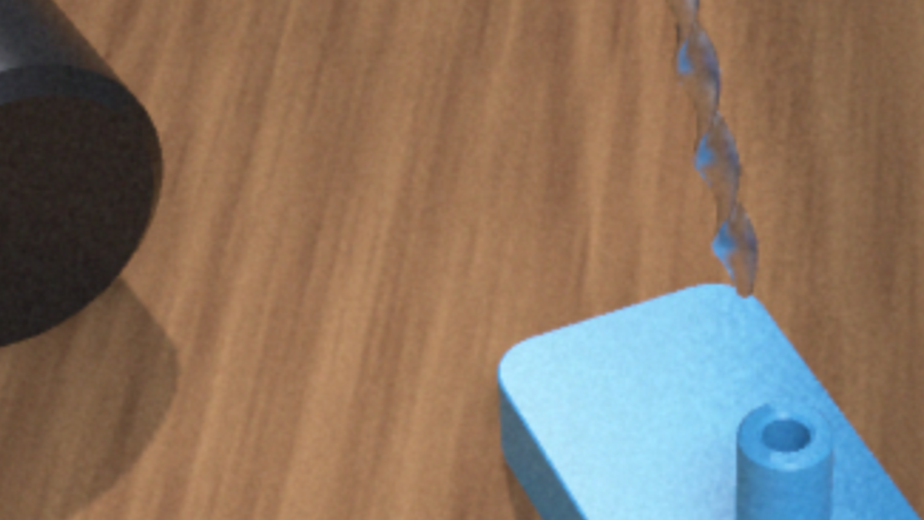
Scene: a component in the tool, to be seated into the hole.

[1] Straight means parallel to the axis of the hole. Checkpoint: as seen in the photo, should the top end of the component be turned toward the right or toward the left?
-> right
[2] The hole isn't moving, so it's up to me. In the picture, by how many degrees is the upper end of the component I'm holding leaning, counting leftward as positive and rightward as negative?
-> 10°
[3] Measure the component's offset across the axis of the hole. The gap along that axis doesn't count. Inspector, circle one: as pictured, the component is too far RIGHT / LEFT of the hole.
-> Left
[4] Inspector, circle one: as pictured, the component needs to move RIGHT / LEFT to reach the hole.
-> Right
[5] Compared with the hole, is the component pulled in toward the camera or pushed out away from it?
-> Pushed out
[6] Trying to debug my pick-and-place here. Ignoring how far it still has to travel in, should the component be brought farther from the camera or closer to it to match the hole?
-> Closer
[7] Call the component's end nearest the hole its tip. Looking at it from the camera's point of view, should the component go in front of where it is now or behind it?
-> front
